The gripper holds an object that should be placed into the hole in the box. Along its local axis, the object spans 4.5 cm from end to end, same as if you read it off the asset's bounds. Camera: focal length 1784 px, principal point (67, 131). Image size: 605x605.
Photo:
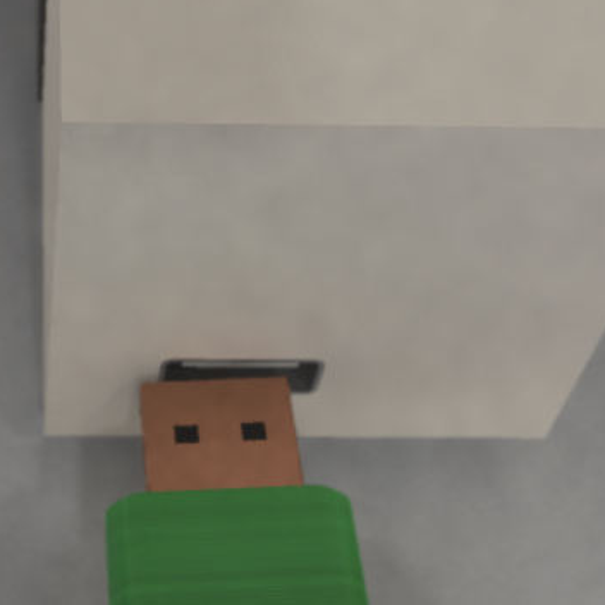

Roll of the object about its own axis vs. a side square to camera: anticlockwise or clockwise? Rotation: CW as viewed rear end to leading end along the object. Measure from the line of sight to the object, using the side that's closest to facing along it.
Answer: Clockwise
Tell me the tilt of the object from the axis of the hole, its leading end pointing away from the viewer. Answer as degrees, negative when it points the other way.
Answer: +13
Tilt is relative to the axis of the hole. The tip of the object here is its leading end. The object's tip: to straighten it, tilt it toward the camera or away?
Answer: Toward, by 13°.
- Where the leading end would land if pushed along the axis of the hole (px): (211, 376)
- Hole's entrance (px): (240, 376)
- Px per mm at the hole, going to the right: 12.2
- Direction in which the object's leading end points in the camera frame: [-0.03, -0.66, 0.75]
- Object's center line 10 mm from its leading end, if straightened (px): (220, 509)
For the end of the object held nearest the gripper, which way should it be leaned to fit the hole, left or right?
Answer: left
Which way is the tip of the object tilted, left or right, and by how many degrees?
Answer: Left, 2 degrees
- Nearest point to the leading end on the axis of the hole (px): (241, 395)
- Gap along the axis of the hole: 2 mm
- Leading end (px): (213, 395)
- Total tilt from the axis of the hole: 13°
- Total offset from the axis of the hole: 2 mm
